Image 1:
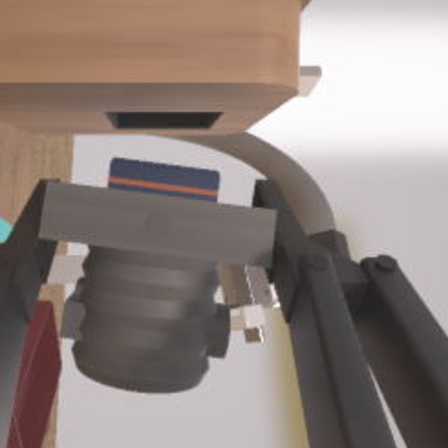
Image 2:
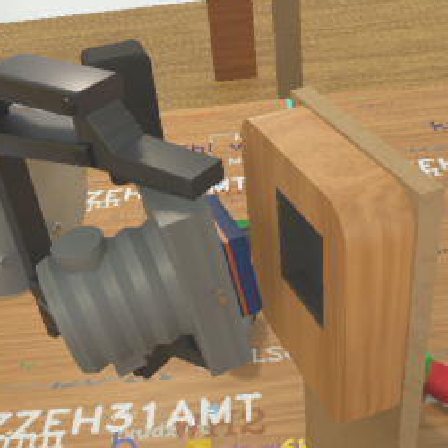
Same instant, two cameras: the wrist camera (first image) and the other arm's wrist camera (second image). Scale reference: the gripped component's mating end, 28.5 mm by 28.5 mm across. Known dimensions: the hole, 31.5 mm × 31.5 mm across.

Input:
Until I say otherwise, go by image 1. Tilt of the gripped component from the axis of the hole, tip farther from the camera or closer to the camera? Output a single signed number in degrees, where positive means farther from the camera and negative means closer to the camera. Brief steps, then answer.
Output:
Tip at (165, 167)
50 mm back along its center line: (143, 337)
If it were straight, that would be at (165, 337)
The difference has a component of 1.0 px closer to the camera
At about 1.19 px/mm, that's 1.0 / 1.19 = 0.8 mm
Its back end leans asin(0.8 / 50) = 1° that way, so its tip points farther from the camera
=> +1
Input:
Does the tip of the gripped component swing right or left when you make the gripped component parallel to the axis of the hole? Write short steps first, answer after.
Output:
Tip at (165, 167)
50 mm back along its center line: (143, 337)
If it were straight, that would be at (165, 337)
The difference has a component of 21.9 px left
At about 3.38 px/mm, that's 21.9 / 3.38 = 6.5 mm
Its back end leans asin(6.5 / 50) = 7° that way, so its tip points right
=> Left
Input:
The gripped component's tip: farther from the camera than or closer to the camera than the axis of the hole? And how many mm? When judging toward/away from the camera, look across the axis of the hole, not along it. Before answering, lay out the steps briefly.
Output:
Image 1: tip at (165, 167), hole at (163, 121)
Image 2: tip at (239, 250), hole at (299, 258)
Let g be the gap along the axis, d the offset away from image 1's camera, and s the offset to the right in image 1
s ≈ 0.7 mm
In image 1 it looks 12.9 mm out along the axis: 0.99 g + 0.16 d = 12.9
In image 2 it looks -7.6 mm across the axis (down is positive): 0.57 d - 0.82 s = -7.6
Solving: g = 15.0 mm, d = -12.3 mm
=> Closer, 12.3 mm
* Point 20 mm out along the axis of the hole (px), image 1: (162, 185)
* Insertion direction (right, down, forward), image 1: [0.00, -1.00, -0.06]
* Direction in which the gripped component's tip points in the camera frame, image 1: [0.13, -0.99, -0.04]
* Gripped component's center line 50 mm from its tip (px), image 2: (89, 309)
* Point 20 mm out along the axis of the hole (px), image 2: (238, 276)
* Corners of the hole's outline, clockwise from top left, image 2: (276, 190), (320, 238), (322, 327), (282, 274)
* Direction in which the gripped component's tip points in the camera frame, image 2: [0.92, -0.38, 0.09]
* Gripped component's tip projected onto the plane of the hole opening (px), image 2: (283, 238)
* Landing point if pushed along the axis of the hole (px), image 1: (165, 114)
